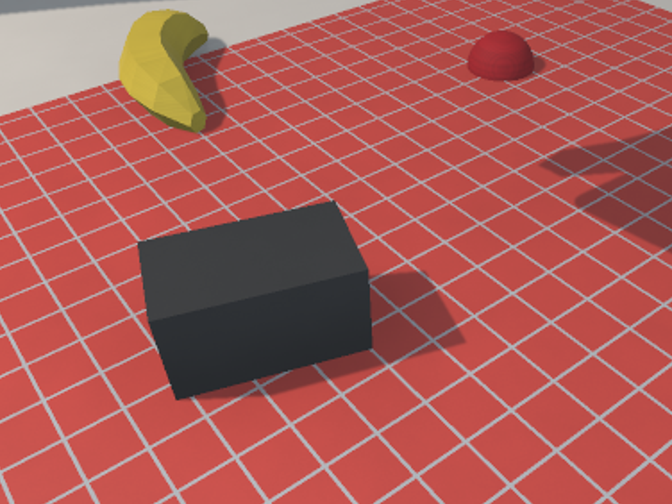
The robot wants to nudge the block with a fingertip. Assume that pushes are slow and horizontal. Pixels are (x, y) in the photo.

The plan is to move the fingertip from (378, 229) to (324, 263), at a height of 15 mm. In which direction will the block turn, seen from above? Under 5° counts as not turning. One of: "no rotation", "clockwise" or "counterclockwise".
no rotation
